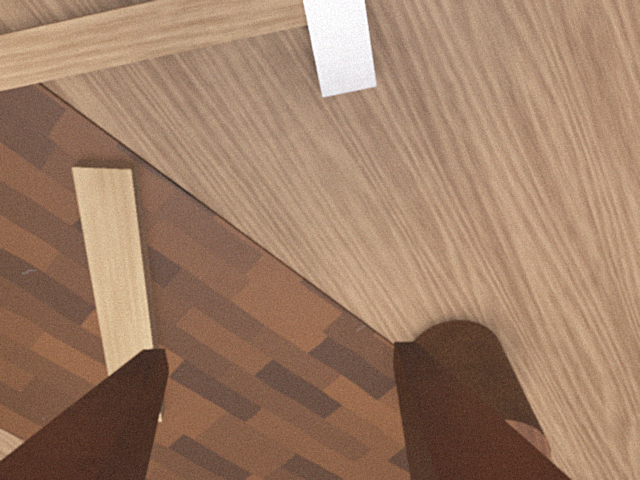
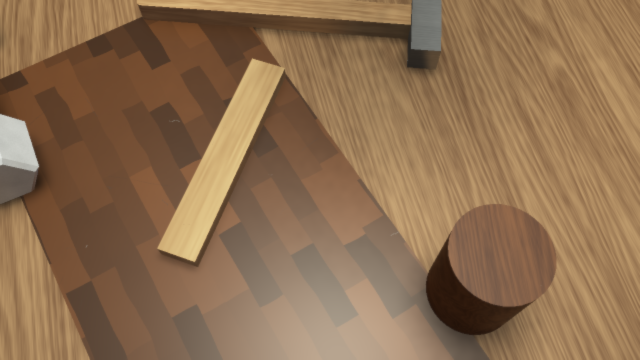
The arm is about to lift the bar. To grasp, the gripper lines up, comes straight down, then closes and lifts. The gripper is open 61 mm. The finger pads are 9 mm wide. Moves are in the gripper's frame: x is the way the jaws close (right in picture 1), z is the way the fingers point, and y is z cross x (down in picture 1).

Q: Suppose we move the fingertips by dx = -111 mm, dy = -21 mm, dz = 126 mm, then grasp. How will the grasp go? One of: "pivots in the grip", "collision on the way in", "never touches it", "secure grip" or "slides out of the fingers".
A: never touches it

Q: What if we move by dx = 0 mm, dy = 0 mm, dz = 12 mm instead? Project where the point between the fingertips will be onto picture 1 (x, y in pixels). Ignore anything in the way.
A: [280, 329]

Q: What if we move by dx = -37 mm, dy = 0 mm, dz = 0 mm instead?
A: [143, 359]

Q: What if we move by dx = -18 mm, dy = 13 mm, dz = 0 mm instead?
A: [217, 392]

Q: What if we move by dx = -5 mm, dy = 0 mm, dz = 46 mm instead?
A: [272, 266]

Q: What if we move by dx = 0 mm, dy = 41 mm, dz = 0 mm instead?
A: [287, 460]

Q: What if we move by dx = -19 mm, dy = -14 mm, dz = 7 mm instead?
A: [209, 301]

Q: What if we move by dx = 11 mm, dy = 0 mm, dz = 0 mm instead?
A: [321, 354]
